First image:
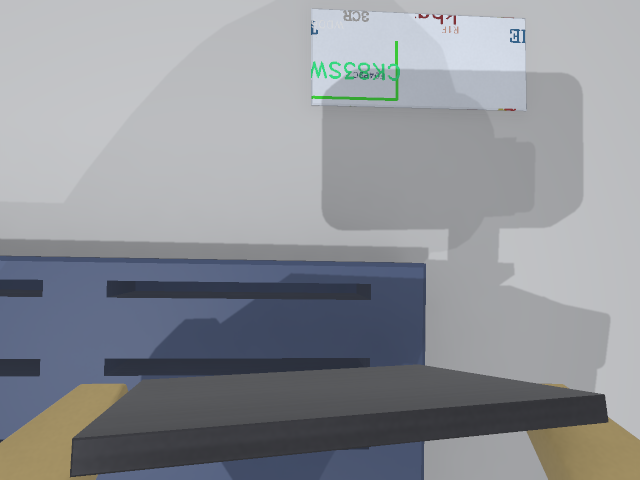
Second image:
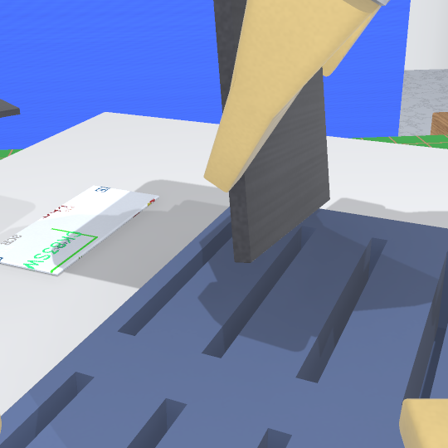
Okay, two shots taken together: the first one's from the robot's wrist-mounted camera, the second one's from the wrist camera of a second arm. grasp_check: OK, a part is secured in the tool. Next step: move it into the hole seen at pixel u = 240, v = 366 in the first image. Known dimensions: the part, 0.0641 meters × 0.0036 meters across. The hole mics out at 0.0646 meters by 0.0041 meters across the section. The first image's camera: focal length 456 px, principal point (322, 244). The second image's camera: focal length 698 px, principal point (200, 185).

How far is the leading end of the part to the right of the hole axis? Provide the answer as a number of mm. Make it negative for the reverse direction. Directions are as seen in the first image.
+12

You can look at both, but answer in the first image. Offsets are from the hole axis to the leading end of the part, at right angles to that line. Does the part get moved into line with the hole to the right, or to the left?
left
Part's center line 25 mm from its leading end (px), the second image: (283, 121)

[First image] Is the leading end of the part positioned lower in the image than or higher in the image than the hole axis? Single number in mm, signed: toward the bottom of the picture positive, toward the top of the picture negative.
+1

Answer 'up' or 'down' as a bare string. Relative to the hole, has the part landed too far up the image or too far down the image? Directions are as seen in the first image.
down
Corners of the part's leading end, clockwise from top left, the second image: (234, 262), (317, 200), (330, 200), (251, 263)

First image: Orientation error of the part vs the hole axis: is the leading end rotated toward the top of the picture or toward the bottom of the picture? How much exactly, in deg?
Down, 9°
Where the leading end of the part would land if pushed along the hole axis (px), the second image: (289, 258)
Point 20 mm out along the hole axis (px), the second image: (270, 199)

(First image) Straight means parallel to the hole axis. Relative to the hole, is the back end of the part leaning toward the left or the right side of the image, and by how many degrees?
Toward the right side, 9 degrees

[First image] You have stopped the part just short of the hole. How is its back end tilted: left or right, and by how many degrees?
Right, 9°
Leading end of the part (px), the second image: (290, 226)
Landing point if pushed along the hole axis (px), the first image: (290, 370)
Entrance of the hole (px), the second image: (268, 280)
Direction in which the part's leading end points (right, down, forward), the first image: [-0.25, 0.18, 0.95]
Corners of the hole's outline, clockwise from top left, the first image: (104, 358), (370, 358), (369, 374), (103, 375)

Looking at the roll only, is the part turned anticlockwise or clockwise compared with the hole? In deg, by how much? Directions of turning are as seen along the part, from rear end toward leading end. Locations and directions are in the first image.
Anticlockwise, 1°
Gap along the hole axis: 9 mm
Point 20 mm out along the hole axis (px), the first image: (232, 390)
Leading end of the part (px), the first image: (291, 379)
